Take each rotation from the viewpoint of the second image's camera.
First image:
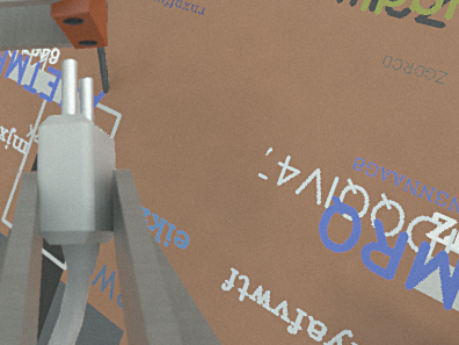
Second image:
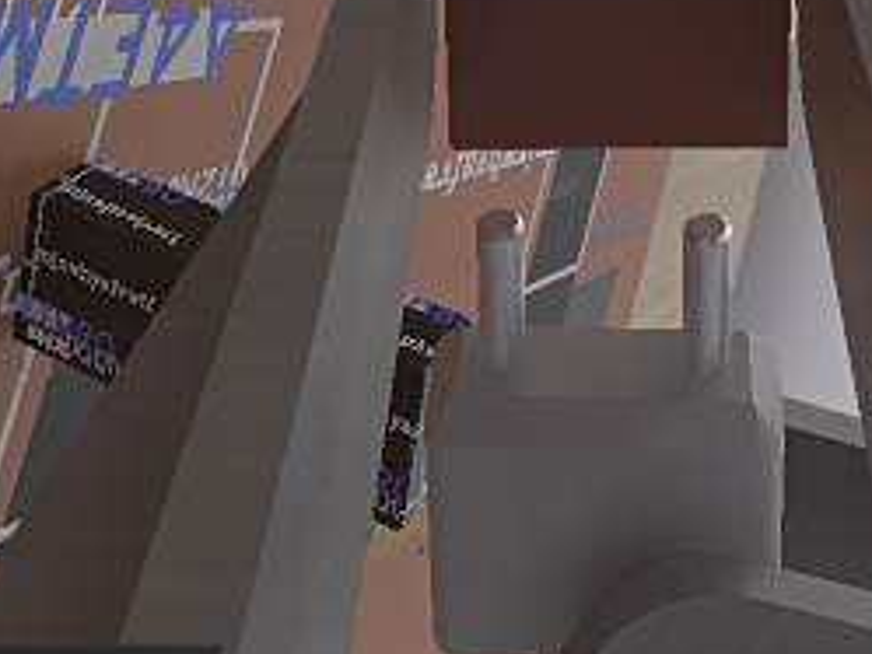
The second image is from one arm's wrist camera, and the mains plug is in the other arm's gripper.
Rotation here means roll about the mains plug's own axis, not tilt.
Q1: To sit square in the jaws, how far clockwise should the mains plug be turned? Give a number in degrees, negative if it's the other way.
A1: -15
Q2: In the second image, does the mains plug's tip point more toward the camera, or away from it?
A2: toward
